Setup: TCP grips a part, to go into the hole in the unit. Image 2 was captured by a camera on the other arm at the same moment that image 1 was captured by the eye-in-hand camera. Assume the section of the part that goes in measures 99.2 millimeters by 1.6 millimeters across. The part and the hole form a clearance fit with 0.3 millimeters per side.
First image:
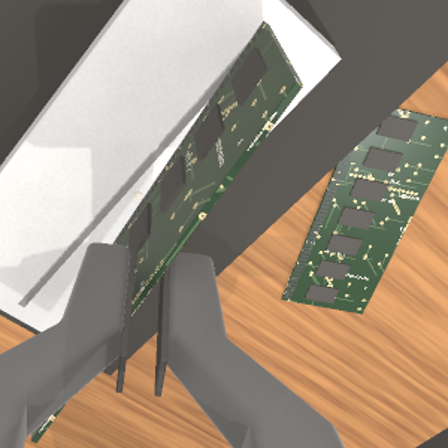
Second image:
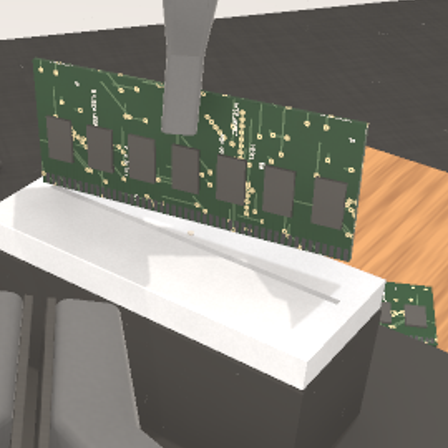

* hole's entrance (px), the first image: (126, 187)
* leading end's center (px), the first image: (146, 198)
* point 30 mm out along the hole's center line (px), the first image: (118, 255)
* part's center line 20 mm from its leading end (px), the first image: (145, 240)
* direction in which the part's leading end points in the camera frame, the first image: [-0.03, -0.56, 0.83]
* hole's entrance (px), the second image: (183, 239)
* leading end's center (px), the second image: (186, 218)
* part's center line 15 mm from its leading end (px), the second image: (186, 172)
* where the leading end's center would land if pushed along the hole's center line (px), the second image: (185, 229)
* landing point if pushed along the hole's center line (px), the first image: (147, 190)

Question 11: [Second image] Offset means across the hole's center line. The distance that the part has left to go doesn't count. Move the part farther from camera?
No

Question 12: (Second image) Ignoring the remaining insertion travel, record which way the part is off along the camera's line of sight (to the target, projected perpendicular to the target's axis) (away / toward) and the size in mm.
Away, 5 mm

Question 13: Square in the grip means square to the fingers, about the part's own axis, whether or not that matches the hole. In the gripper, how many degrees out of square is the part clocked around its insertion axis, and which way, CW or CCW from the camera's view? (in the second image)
24.7° CW

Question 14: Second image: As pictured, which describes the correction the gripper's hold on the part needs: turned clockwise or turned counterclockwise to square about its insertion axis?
It needs to be turned counterclockwise.

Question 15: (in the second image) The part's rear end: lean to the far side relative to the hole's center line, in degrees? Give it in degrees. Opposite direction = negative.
0.8

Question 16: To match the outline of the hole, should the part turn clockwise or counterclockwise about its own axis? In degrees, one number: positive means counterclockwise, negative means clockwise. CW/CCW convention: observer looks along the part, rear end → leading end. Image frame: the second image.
-7.1

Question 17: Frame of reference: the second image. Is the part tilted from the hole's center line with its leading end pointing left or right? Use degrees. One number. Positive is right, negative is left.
2.5

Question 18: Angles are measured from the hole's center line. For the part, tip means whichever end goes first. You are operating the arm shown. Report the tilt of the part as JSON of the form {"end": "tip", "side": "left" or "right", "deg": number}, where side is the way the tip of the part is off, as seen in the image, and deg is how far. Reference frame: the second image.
{"end": "tip", "side": "right", "deg": 2.5}
